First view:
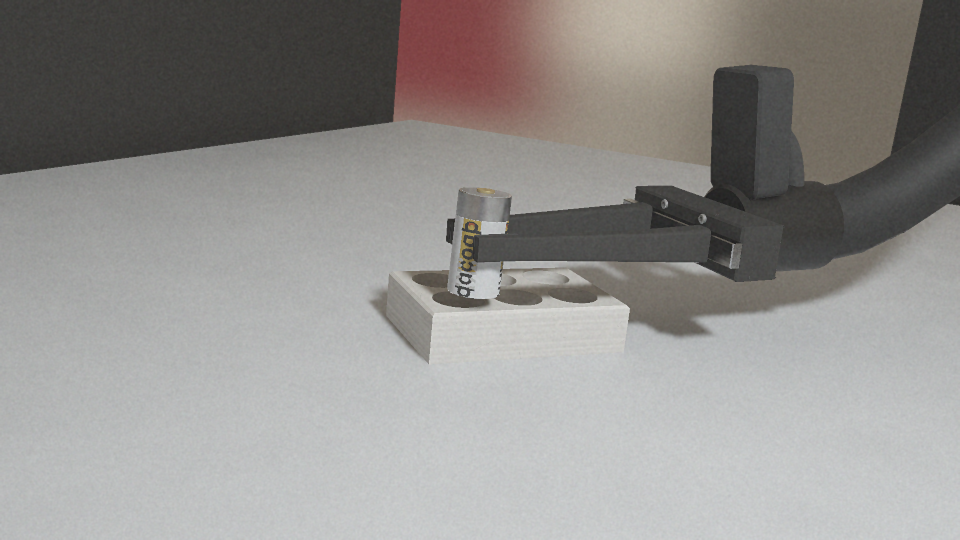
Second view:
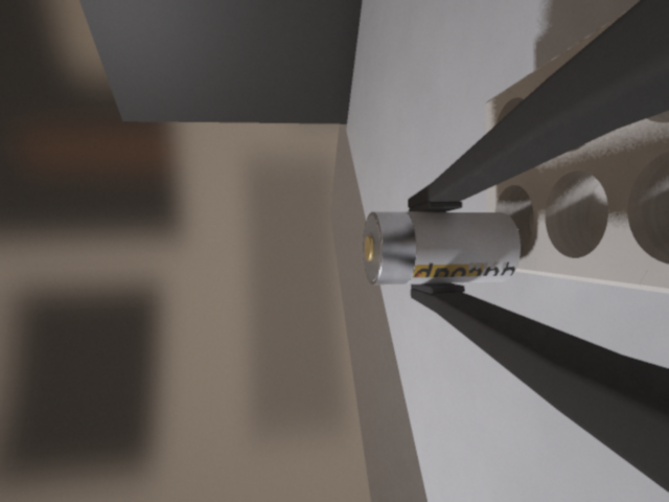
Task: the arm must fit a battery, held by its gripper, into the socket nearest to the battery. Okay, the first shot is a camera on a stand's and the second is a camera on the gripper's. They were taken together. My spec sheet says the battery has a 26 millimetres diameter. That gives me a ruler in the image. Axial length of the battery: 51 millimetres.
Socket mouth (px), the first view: (458, 299)
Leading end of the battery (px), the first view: (473, 291)
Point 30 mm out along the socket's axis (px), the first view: (463, 241)
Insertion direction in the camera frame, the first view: [-0.09, 0.96, 0.27]
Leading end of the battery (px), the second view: (499, 247)
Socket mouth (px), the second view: (512, 219)
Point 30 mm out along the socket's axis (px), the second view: (438, 221)
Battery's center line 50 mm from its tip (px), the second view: (371, 248)
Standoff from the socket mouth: 7.2 mm
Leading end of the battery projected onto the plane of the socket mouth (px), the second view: (517, 246)
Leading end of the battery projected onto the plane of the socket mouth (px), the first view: (471, 305)
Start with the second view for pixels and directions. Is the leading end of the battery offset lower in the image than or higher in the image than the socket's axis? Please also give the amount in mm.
Lower, 10.3 mm
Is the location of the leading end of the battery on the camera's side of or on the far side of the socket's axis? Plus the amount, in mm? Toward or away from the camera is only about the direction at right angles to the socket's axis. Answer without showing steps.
Camera's side, 3.3 mm
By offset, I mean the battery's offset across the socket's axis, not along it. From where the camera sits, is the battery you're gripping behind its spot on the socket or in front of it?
In front
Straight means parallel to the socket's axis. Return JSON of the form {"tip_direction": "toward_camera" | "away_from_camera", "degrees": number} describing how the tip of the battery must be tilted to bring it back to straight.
{"tip_direction": "toward_camera", "degrees": 2}
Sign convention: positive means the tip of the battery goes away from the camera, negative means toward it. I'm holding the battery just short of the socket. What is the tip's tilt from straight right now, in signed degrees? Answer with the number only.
2
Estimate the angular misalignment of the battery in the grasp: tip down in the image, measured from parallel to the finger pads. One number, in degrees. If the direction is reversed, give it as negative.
1
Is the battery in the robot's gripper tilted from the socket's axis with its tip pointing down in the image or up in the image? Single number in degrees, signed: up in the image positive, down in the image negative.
-1
